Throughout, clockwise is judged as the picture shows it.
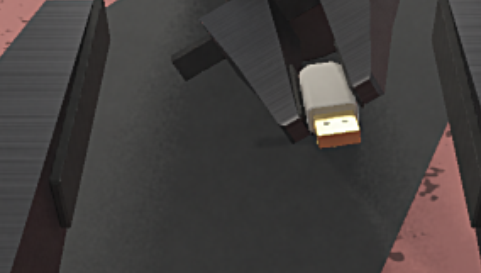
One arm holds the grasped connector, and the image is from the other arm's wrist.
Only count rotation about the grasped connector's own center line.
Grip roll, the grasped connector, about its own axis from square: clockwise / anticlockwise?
Clockwise
